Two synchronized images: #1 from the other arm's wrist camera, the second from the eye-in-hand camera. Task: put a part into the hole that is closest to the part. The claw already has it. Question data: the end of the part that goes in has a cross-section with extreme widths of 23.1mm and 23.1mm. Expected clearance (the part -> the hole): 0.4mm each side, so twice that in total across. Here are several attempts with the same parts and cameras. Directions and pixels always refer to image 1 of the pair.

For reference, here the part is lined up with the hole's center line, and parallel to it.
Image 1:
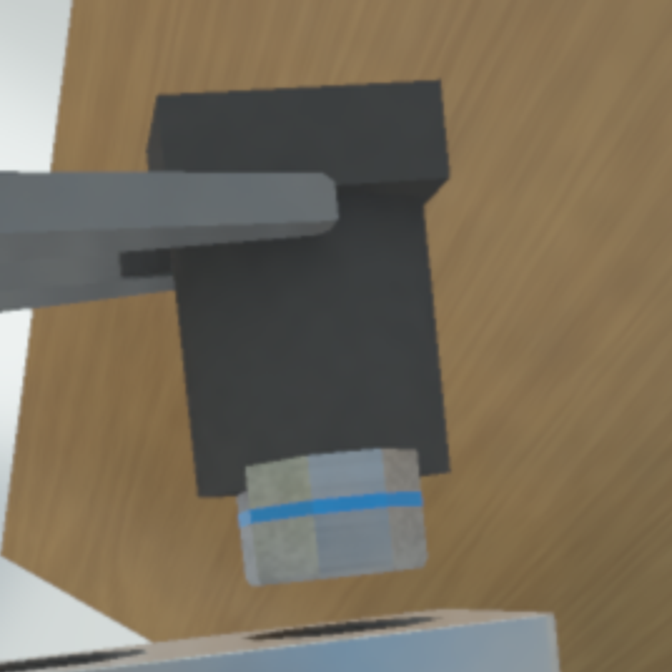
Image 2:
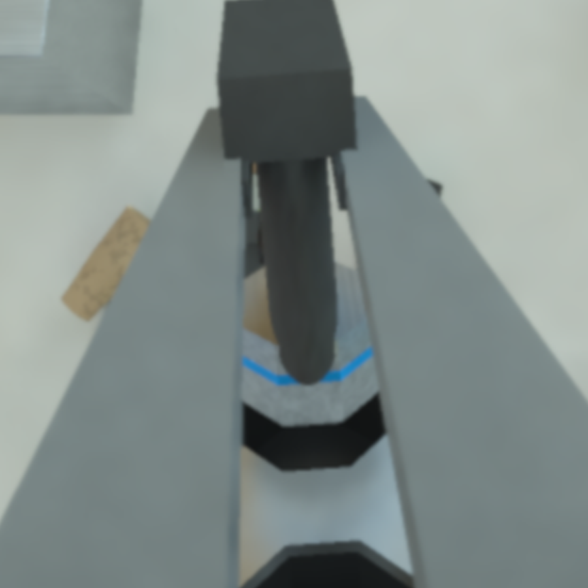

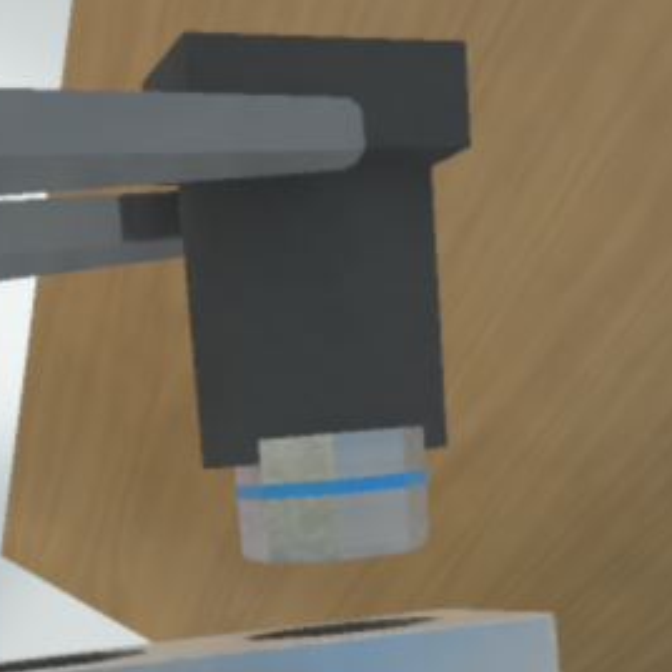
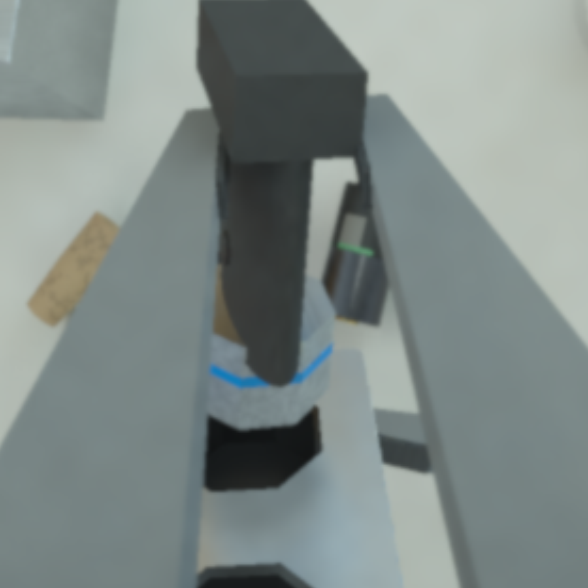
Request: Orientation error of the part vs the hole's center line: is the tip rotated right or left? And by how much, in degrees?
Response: 1.9 degrees left
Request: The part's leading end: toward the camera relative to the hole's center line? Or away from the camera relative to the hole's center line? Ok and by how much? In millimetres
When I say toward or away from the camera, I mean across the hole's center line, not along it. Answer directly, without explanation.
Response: 2.2 mm toward
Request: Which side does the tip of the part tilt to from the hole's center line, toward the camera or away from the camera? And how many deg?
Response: 6.1 degrees away
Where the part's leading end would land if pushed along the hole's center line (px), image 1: [343, 628]

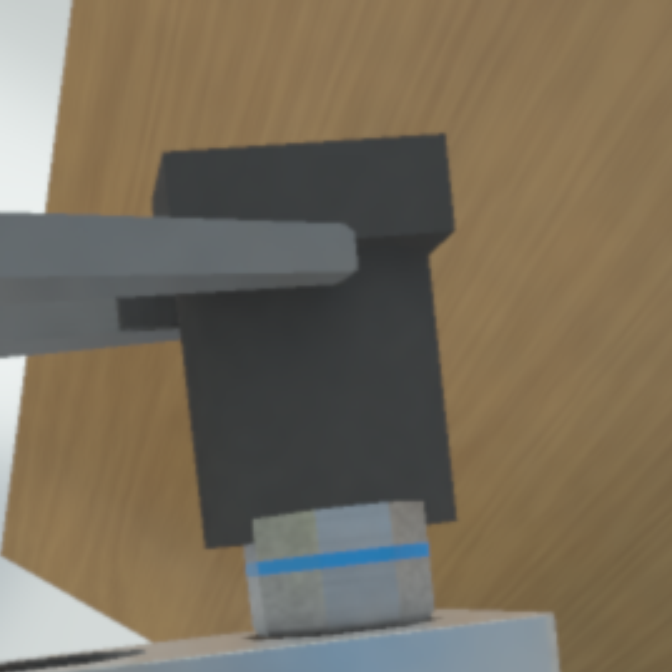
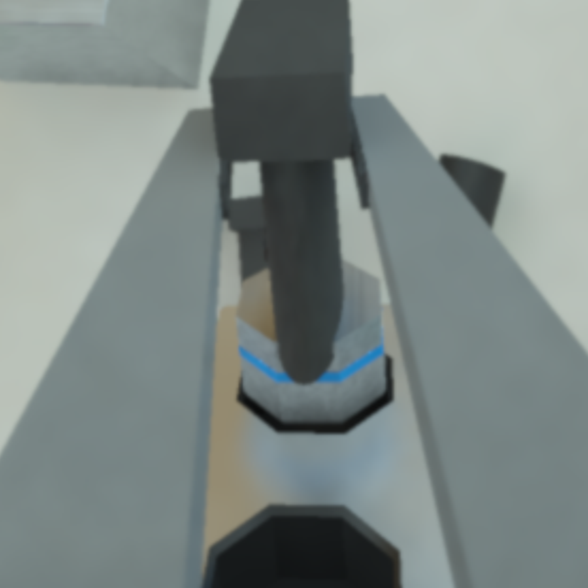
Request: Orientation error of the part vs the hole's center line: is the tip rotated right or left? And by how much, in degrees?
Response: 0.3 degrees right
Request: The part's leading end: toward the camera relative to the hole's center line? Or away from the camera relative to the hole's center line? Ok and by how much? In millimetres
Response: 0.1 mm away
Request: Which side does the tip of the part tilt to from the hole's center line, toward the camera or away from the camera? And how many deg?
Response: 0.1 degrees toward
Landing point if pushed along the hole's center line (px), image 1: [342, 627]

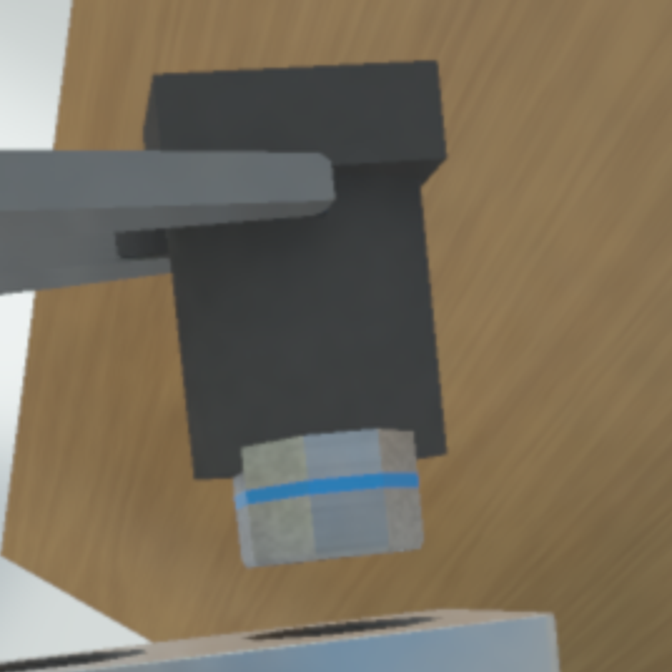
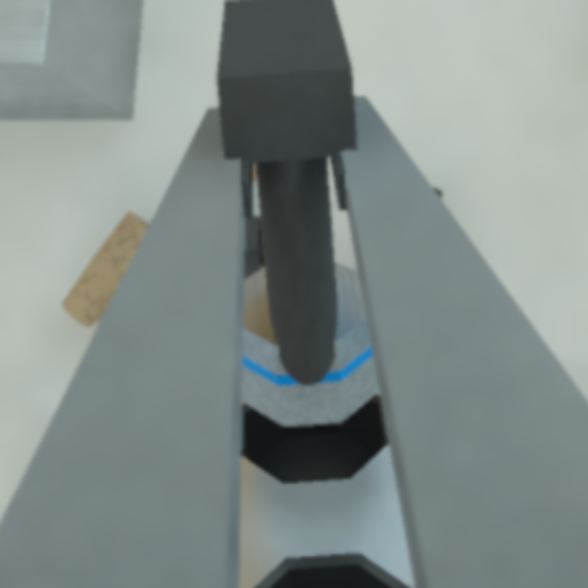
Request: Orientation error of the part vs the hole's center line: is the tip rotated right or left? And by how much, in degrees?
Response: 0.1 degrees left
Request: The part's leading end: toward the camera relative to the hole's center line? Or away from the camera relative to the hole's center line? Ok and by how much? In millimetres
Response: 0.2 mm toward
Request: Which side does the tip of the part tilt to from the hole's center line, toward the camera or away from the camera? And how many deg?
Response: 0.0 degrees
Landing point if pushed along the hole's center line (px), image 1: [339, 628]

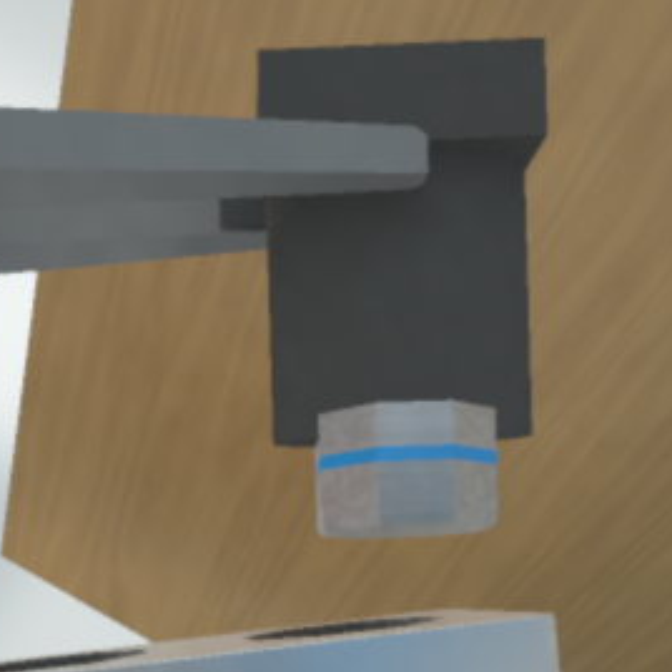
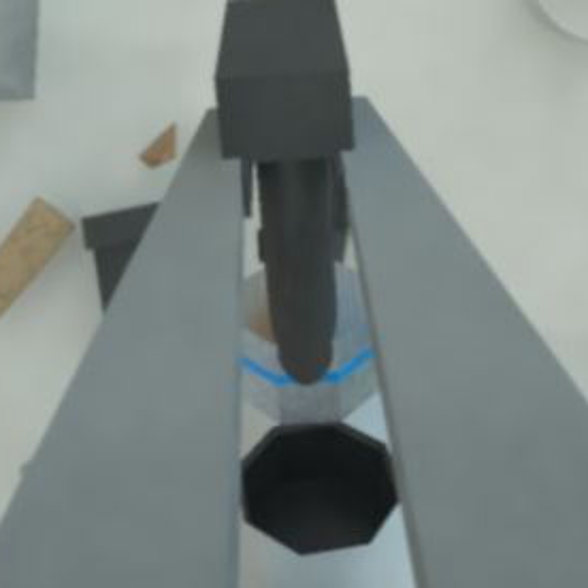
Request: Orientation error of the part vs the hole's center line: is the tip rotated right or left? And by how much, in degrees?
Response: 4.2 degrees left
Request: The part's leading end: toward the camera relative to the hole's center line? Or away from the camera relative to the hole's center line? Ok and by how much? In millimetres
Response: 1.9 mm away
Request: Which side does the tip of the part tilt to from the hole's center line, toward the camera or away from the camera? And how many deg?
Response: 2.7 degrees toward
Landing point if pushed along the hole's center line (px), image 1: [413, 619]
